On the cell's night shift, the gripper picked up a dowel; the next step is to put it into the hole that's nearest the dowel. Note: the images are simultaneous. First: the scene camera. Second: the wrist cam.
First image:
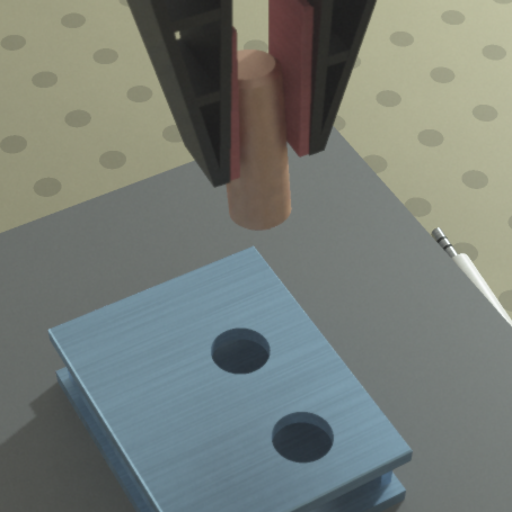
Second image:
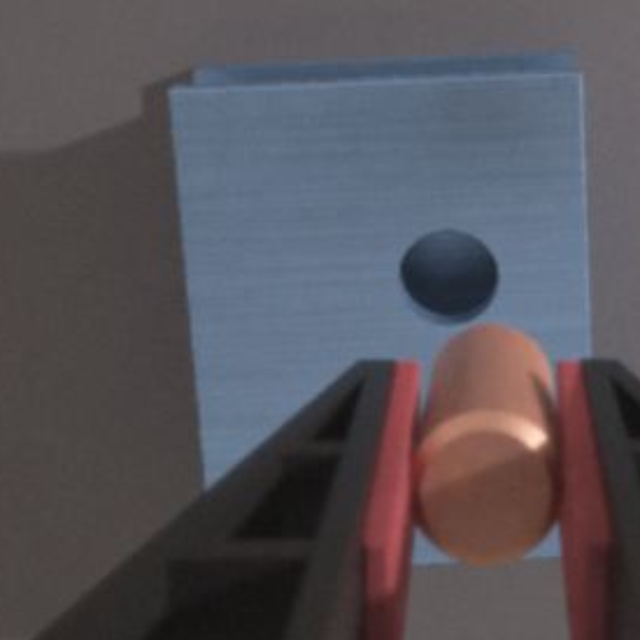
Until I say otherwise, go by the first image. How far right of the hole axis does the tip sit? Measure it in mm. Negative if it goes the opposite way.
+4.5
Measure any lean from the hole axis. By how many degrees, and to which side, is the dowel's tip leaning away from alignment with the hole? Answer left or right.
4.2 degrees, right
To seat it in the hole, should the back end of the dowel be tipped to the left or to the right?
right
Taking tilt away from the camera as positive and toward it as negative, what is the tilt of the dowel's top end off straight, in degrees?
+7.0°
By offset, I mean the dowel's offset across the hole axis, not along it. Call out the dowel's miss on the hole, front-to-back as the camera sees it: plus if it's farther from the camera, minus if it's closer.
+4.2 mm
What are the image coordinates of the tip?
(260, 214)
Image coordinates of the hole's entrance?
(240, 350)
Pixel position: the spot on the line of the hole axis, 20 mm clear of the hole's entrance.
(239, 295)
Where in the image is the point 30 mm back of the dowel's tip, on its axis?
(250, 95)
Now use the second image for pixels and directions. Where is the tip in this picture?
(491, 380)
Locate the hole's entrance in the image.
(448, 278)
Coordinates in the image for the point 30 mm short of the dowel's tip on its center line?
(487, 466)
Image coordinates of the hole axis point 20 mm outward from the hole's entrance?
(443, 327)
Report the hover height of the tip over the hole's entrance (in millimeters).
41.5 mm
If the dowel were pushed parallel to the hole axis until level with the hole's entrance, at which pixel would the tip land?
(491, 266)
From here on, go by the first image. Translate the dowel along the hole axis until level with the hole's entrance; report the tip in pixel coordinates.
(259, 337)
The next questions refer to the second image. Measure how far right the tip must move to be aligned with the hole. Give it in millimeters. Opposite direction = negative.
-5.9
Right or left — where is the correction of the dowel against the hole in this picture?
Left
